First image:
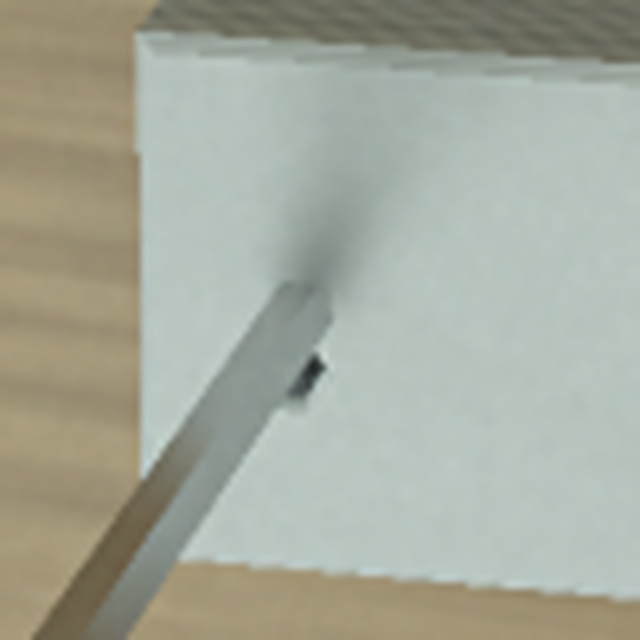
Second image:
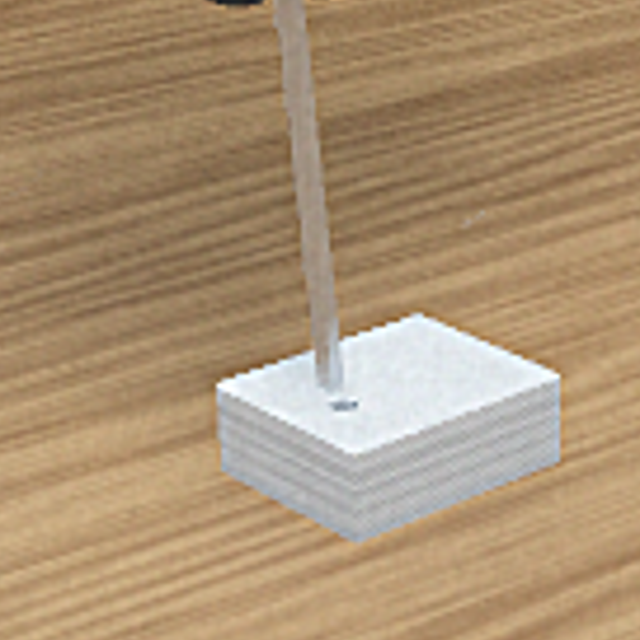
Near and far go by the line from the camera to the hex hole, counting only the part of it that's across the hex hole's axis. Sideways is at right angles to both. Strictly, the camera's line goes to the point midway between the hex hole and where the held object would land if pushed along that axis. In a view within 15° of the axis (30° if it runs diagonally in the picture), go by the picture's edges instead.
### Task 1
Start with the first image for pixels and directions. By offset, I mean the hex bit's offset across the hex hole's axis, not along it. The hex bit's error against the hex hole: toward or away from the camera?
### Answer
Toward

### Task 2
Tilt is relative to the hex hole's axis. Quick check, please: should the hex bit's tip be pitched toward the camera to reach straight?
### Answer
No

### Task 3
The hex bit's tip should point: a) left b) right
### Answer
a

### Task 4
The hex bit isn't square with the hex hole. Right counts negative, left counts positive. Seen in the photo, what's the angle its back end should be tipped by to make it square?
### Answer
-5°
